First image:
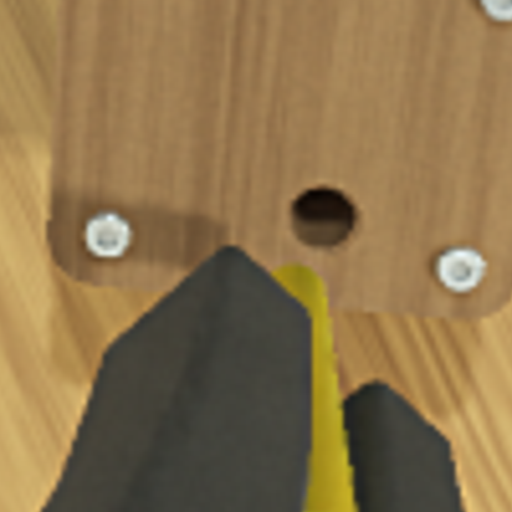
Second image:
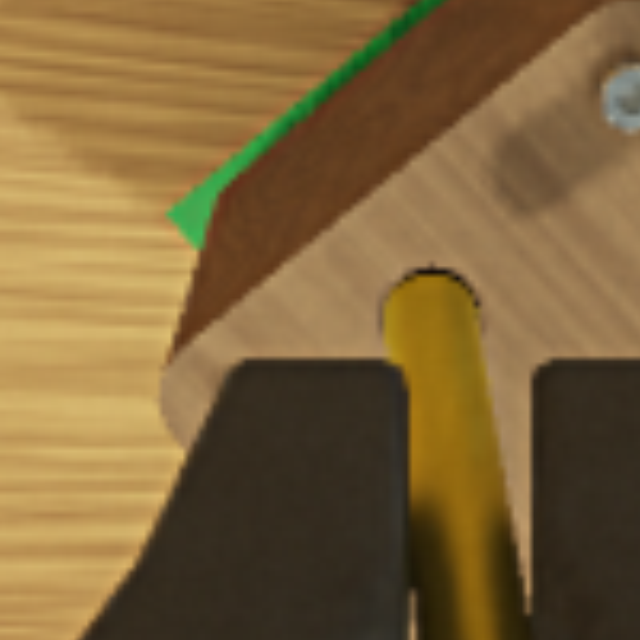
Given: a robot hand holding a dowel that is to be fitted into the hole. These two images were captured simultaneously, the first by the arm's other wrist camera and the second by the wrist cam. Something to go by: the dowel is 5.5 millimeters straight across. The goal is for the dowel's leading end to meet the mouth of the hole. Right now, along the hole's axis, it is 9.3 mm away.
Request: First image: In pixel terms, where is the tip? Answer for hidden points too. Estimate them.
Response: (293, 294)
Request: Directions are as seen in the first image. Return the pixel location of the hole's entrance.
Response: (321, 221)
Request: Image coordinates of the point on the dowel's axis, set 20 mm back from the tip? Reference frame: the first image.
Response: (301, 383)
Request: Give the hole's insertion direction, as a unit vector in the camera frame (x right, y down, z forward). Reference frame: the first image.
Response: [0.02, -0.49, 0.87]
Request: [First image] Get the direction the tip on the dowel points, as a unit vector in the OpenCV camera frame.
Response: [-0.01, -0.37, 0.93]
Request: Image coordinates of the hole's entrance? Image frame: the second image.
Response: (432, 314)
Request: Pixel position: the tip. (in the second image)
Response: (429, 315)
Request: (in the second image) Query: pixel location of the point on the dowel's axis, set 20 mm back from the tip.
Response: (454, 498)
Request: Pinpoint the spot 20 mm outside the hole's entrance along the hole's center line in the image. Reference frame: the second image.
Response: (428, 444)
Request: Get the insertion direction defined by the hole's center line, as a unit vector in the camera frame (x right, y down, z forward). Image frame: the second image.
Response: [0.03, -0.29, 0.96]
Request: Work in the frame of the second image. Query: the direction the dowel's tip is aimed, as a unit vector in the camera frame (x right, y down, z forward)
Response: [-0.05, -0.40, 0.92]
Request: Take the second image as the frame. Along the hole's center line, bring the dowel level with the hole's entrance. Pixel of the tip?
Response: (431, 262)
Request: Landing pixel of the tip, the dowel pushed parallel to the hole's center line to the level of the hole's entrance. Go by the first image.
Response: (293, 246)
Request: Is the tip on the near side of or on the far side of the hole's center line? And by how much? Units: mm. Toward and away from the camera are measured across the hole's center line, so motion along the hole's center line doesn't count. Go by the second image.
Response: near side, 3.5 mm
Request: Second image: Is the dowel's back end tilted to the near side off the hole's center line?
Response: no
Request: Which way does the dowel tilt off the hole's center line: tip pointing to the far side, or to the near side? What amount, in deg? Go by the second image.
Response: near side, 7°
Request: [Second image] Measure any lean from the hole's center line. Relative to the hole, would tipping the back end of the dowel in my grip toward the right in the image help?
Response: No
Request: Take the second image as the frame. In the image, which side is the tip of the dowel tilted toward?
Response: Left
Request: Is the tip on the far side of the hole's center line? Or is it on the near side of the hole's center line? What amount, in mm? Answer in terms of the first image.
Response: far side, 2.4 mm
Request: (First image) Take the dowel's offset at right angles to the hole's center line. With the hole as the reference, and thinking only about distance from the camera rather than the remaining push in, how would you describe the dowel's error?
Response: Further from the camera than the target
